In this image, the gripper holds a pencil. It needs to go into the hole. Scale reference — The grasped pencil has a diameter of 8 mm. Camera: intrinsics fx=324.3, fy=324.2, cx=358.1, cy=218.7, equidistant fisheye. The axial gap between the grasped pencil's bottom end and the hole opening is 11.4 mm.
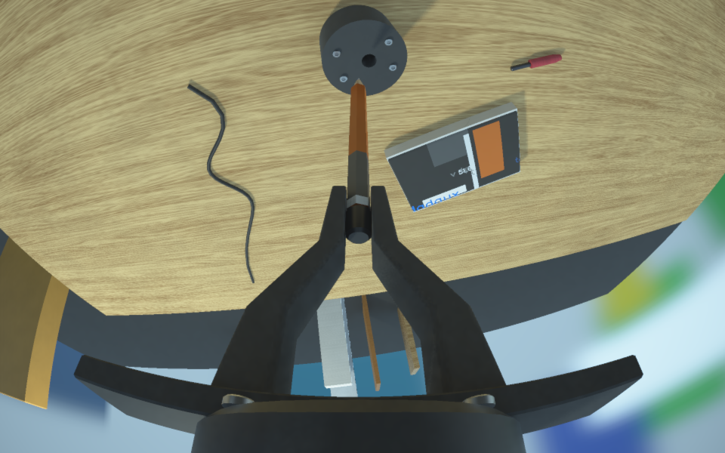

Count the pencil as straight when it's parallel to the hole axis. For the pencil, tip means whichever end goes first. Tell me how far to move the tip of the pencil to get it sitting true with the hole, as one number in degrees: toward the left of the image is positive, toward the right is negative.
7.1°
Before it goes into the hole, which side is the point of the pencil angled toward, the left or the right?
It's angled toward the right.
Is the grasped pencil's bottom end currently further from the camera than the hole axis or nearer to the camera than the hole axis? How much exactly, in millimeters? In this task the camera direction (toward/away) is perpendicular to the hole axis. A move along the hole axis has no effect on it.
3 mm further
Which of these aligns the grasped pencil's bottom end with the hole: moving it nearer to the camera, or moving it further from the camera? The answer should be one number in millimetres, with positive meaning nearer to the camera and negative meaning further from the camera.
3
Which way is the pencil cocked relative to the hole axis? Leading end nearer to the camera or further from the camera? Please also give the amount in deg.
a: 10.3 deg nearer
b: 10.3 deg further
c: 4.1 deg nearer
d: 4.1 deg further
d
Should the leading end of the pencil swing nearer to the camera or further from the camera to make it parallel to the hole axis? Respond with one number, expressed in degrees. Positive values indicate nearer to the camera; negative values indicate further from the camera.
4.1
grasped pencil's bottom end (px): [358, 78]
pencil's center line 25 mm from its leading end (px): [358, 100]
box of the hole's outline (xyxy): [361, 54, 376, 67]
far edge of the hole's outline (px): [371, 66]
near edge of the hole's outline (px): [366, 54]
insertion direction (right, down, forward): [-0.14, -0.78, 0.61]
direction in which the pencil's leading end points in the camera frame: [0.00, -0.77, 0.64]
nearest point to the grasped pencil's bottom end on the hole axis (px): [372, 69]
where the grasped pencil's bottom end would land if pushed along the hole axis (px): [355, 70]
